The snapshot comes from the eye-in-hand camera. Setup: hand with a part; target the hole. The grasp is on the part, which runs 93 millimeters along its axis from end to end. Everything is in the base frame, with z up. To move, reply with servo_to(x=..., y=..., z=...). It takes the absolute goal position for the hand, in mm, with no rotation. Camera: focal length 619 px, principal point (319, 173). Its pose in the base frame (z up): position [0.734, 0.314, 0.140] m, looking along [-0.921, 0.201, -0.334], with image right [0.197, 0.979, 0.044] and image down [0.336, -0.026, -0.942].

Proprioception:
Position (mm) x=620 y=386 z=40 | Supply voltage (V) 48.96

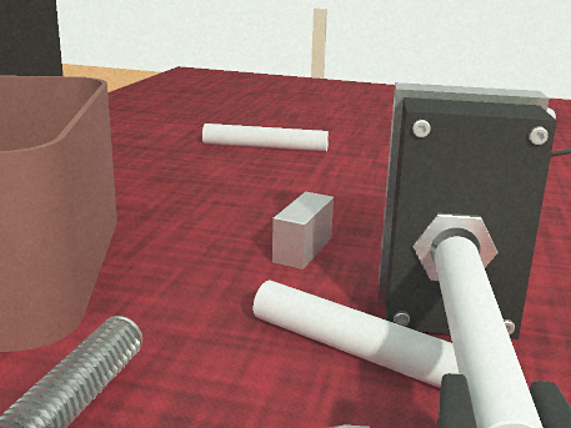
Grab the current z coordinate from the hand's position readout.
40 mm
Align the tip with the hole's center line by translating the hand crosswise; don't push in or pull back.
servo_to(x=620, y=386, z=41)
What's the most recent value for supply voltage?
48.96 V
